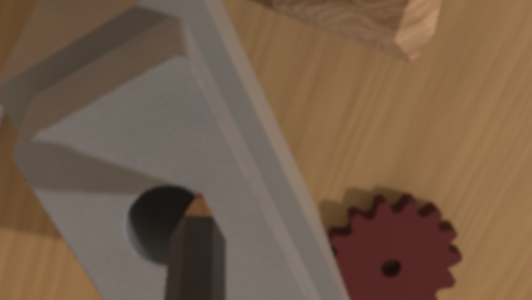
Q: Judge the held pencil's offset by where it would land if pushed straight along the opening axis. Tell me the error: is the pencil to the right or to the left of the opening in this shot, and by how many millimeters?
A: To the right, 6.8 millimeters
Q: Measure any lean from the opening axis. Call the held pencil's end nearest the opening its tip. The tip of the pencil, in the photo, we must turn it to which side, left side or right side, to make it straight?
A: left
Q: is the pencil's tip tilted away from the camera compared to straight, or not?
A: no
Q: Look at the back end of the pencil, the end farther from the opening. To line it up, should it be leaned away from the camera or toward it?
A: Toward it
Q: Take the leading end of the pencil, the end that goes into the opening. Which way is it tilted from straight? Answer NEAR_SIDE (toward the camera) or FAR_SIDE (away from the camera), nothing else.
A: NEAR_SIDE
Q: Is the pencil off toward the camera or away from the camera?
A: toward the camera
